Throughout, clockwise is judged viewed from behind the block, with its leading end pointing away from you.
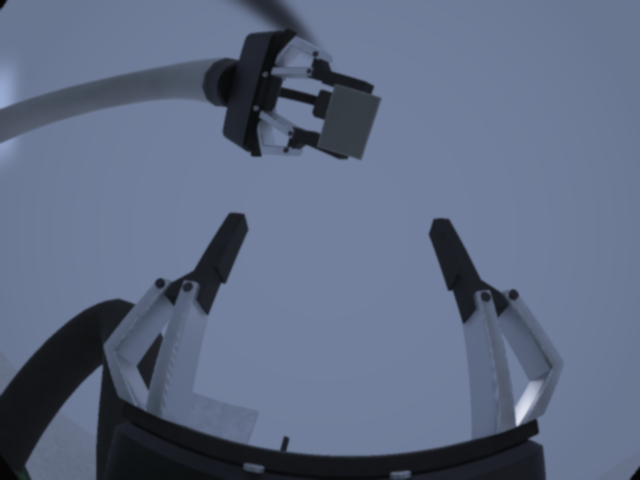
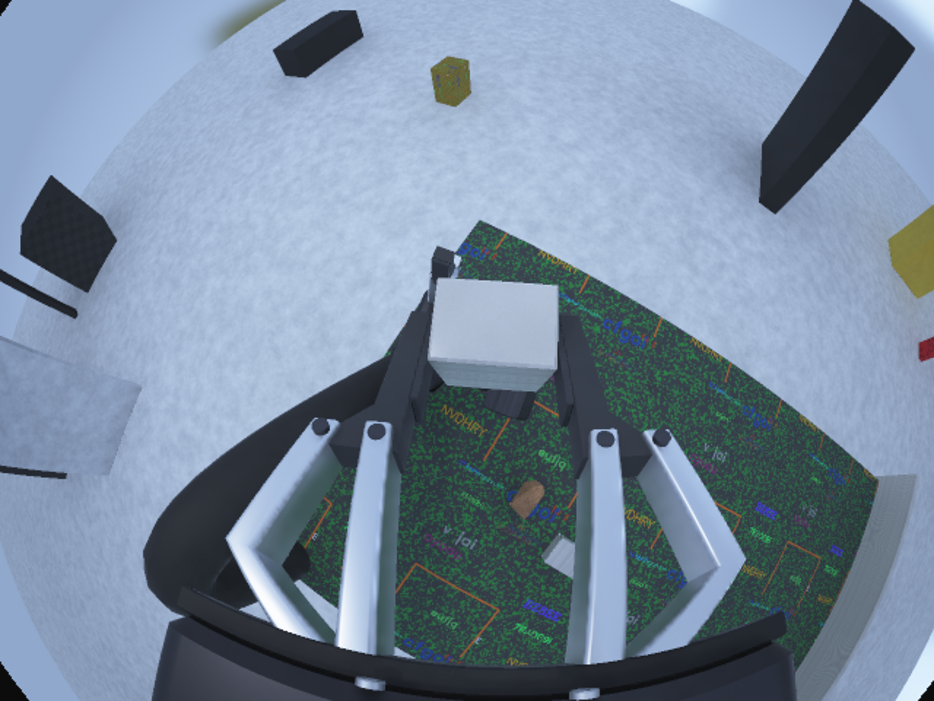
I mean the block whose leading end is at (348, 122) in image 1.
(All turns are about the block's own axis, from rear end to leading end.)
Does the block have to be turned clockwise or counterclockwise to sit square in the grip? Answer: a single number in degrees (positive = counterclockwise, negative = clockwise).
2
